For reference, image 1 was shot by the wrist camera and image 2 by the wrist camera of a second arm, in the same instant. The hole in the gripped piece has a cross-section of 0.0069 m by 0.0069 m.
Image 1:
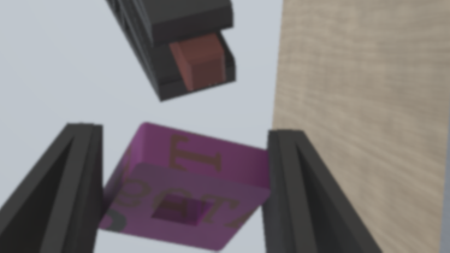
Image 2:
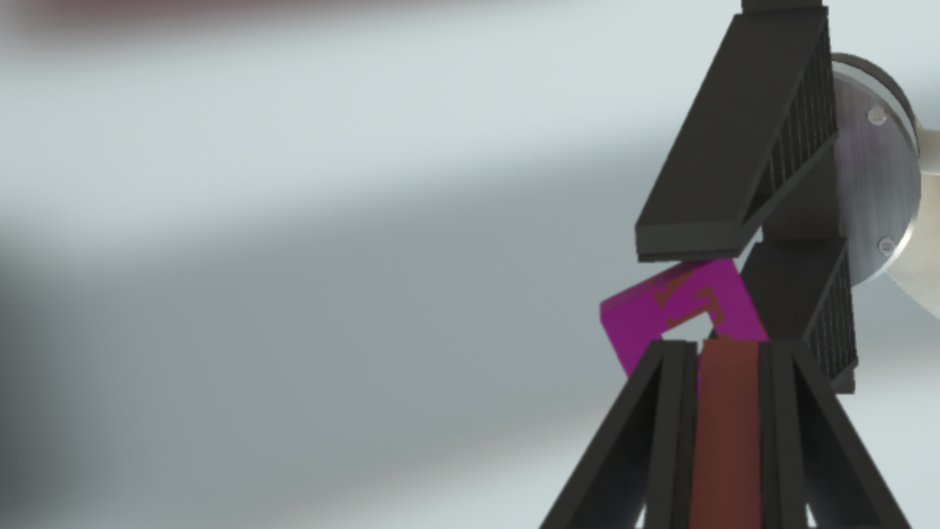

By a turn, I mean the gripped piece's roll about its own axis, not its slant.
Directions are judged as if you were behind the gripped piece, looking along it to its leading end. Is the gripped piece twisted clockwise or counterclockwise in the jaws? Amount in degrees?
Clockwise, 19°
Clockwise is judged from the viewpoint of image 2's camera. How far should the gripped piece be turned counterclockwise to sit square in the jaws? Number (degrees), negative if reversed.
-19
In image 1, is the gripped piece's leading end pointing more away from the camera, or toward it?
Away
